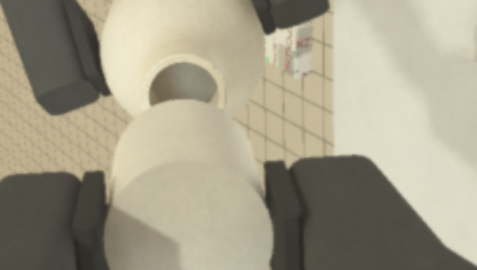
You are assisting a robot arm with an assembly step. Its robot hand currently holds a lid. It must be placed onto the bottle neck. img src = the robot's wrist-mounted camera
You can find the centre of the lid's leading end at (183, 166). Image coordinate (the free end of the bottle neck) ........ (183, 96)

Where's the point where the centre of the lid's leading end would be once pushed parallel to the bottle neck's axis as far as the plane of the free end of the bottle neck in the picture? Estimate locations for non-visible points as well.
(182, 107)

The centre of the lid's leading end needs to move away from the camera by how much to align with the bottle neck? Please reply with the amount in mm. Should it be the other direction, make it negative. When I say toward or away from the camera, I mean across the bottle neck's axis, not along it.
-1.6

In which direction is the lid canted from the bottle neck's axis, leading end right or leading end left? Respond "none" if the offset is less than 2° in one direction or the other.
none

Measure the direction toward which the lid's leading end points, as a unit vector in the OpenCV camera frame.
[0.03, -0.22, 0.97]
